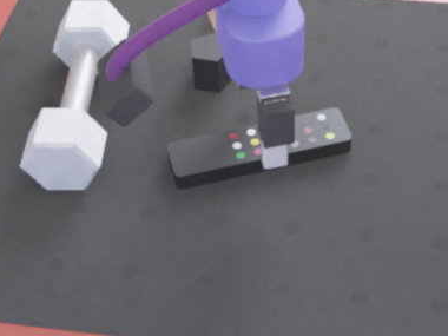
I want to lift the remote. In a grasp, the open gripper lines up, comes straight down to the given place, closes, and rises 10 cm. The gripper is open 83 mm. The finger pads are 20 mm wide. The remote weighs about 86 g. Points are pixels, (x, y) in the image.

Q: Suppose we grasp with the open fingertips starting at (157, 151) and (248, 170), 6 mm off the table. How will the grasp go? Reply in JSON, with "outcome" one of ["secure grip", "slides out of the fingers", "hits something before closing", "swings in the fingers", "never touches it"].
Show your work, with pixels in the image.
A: Way in: a finger hits the remote at (252, 154).
Answer: {"outcome": "hits something before closing"}
